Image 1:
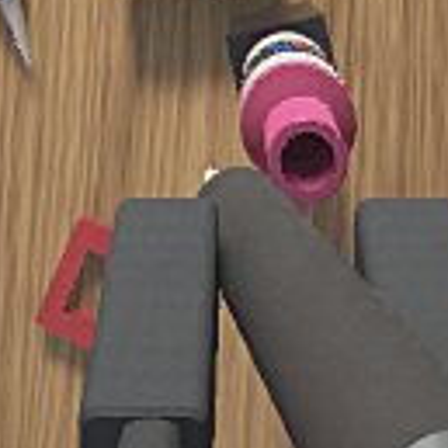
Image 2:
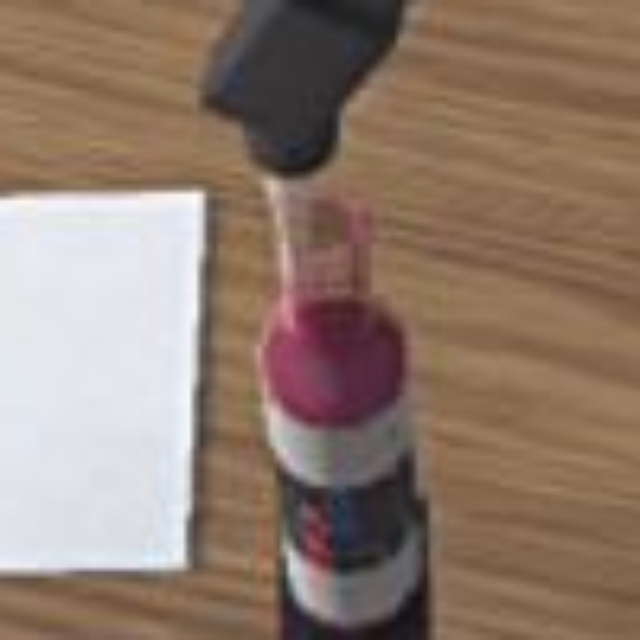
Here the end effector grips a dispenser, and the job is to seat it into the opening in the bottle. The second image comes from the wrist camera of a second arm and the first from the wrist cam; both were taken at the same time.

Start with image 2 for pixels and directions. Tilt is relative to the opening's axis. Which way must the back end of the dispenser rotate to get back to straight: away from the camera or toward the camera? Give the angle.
Toward the camera, 10°

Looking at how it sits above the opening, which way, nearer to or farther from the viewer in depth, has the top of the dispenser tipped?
Away from the viewer

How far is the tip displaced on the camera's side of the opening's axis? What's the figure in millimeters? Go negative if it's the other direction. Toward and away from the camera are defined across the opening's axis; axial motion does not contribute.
13

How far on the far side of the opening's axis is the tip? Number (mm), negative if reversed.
-13

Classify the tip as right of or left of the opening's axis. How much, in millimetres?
Left, 4 mm

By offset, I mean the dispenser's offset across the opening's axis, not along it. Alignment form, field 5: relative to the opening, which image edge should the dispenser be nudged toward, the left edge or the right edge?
Right edge
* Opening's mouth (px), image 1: [308, 161]
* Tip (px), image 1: [210, 174]
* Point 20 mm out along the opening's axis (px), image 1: [315, 190]
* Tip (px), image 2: [294, 274]
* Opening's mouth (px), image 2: [322, 224]
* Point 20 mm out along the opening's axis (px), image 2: [314, 140]
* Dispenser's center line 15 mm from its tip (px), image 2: [292, 193]
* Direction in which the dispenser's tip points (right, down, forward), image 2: [-0.02, 0.78, 0.63]
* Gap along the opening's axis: 10 mm
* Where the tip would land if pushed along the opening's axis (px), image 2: [299, 316]
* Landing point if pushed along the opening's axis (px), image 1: [213, 160]

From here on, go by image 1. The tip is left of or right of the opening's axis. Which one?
Left

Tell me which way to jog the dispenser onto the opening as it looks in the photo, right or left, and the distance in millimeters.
Right, 14 millimeters

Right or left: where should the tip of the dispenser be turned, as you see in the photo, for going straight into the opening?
right

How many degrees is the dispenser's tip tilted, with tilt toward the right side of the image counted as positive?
-10°
